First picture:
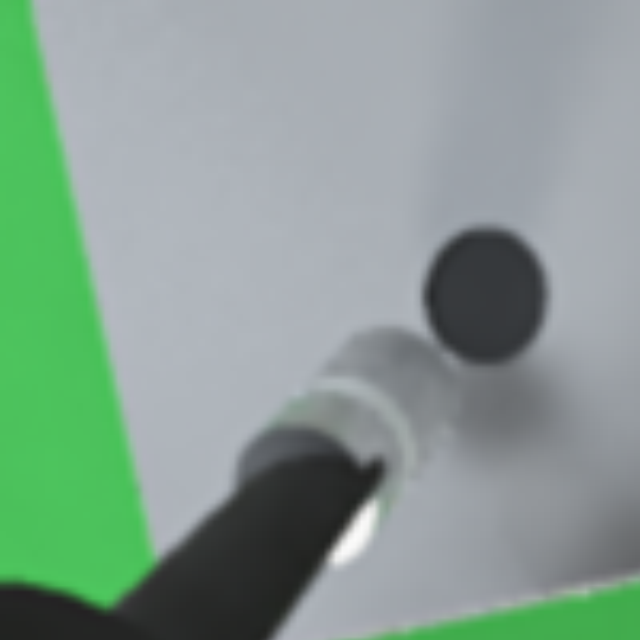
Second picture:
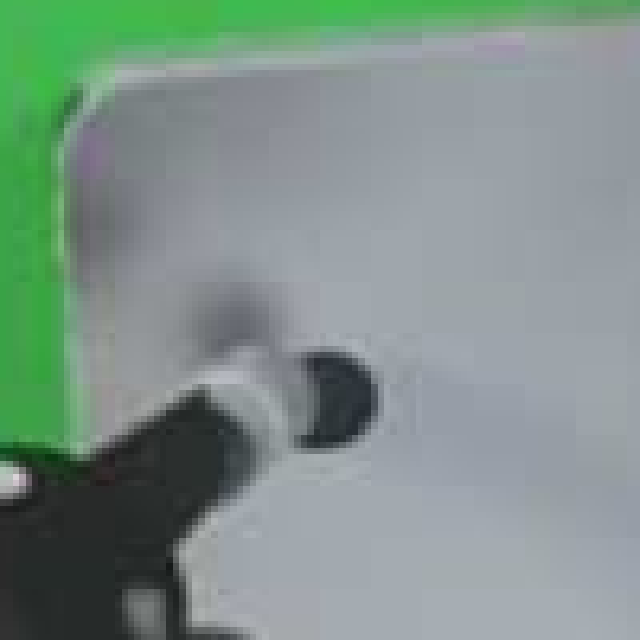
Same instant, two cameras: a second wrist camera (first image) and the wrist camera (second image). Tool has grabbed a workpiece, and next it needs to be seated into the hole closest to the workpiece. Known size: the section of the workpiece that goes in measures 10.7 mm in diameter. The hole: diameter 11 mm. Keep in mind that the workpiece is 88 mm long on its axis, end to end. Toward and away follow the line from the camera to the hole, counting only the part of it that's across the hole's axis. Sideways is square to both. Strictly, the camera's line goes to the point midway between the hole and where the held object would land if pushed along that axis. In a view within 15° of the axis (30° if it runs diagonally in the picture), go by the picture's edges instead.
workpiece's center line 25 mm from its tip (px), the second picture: [182, 465]
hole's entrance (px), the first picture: [485, 296]
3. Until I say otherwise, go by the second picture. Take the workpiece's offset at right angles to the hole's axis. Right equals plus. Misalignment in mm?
-5.1 mm
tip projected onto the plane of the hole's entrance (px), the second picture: [250, 363]
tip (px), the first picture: [397, 389]
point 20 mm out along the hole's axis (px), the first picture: [392, 279]
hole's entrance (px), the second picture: [322, 401]
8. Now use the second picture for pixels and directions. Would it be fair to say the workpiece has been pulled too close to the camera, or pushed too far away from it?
pulled
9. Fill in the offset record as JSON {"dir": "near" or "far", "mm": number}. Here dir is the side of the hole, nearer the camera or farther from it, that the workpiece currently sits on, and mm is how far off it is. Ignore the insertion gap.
{"dir": "near", "mm": 6.6}
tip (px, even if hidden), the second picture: [262, 396]
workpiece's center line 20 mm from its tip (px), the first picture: [309, 489]
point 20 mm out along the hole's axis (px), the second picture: [350, 463]
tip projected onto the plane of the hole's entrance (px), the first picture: [451, 393]
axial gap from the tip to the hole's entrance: 11.7 mm
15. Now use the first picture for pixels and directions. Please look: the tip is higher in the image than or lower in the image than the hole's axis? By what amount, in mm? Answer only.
8.1 mm lower
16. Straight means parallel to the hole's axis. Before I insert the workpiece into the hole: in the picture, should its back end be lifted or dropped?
Lifted
